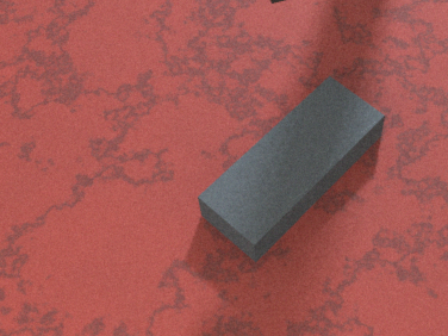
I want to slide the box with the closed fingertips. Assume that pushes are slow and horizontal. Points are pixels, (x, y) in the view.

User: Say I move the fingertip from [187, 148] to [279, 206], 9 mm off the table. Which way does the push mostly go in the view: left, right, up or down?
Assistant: right

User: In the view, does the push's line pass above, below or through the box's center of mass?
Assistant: Below it

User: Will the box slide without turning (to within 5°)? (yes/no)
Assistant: no
